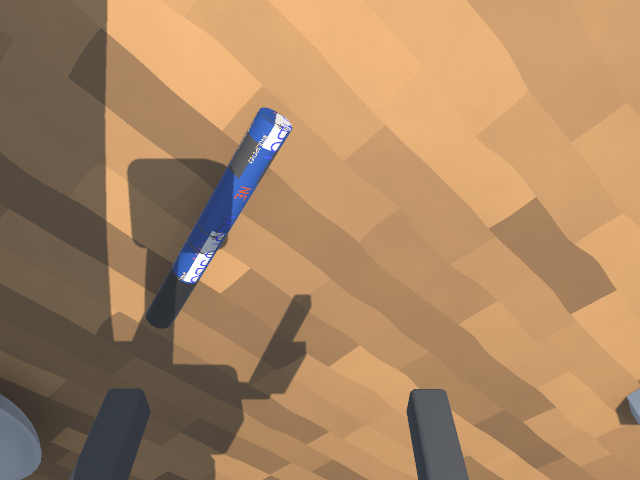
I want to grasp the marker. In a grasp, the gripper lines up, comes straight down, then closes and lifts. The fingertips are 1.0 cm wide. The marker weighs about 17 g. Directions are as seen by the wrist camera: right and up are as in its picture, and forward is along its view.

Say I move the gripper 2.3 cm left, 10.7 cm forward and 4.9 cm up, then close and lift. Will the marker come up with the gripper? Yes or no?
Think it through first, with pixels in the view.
Open fingertips: (182, 222) and (317, 222)
Their height above the table: 1.3 cm
Way in: clear.
The fingers overlap it by 0.3 cm from their tips.
They meet a corner or a slope.
That's too steep for friction to hold.
Answer: No
